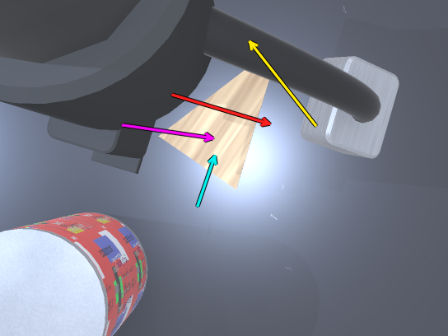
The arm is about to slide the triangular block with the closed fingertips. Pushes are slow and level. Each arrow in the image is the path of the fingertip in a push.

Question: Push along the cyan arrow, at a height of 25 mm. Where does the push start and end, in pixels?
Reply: From [197, 205] to [214, 156]

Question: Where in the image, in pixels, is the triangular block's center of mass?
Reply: [226, 125]

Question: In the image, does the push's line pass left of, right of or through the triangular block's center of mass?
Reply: Through it

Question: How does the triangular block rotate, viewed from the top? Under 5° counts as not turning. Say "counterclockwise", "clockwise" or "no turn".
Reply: no turn
